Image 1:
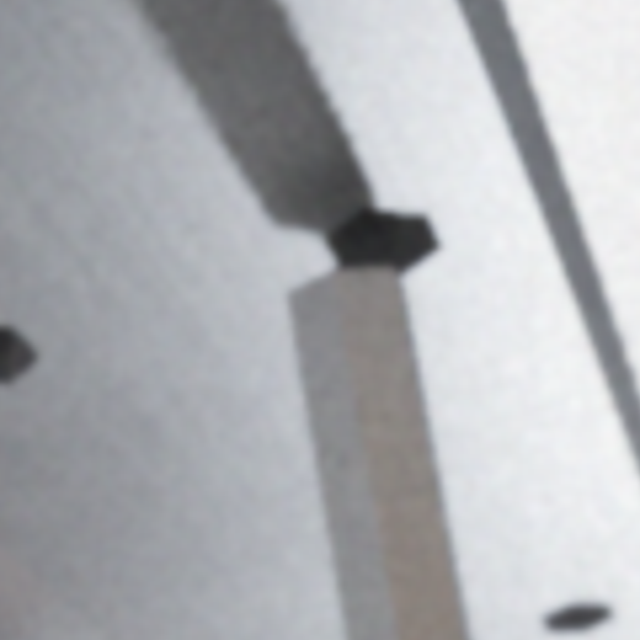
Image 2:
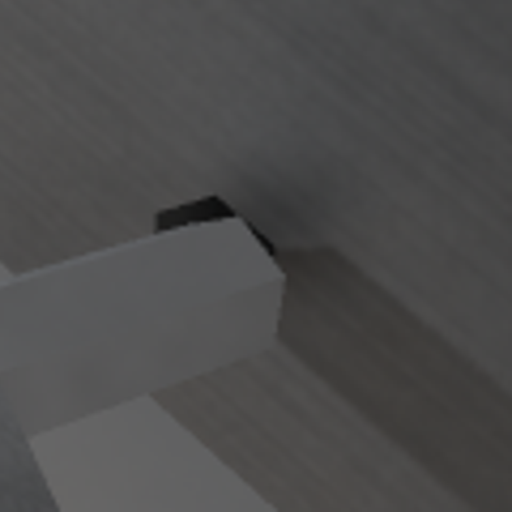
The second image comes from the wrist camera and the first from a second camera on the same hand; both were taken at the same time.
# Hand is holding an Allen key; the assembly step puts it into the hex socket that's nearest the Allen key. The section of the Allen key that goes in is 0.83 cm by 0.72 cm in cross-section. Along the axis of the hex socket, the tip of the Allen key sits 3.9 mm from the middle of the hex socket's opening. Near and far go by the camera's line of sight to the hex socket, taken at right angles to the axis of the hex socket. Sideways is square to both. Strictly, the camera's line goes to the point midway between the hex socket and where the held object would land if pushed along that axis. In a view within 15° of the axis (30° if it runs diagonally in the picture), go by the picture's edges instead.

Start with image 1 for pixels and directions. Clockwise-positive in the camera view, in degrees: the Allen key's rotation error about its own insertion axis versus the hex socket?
3°
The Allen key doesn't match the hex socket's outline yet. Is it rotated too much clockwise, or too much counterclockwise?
It's rotated too much clockwise.
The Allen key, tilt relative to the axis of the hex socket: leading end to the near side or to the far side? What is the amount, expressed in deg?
near side, 17°
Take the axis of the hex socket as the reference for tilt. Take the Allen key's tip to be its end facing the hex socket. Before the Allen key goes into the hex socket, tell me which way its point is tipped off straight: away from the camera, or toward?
Toward
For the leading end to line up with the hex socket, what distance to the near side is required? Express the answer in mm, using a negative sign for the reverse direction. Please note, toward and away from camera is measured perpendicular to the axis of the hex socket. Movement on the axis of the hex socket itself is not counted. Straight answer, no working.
-1
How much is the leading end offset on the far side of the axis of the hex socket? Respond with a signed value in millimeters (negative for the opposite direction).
-1
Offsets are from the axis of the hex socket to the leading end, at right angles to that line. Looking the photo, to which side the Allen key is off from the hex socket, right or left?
Left
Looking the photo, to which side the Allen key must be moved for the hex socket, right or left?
Right
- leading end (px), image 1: (345, 284)
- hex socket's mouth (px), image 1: (383, 243)
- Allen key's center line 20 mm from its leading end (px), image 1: (400, 584)
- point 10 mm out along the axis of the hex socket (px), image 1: (395, 367)
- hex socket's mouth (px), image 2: (213, 262)
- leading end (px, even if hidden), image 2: (232, 283)
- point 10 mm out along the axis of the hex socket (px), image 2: (145, 337)
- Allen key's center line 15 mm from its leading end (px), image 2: (61, 340)
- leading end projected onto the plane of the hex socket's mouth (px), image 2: (257, 255)
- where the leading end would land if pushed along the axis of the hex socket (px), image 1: (342, 237)
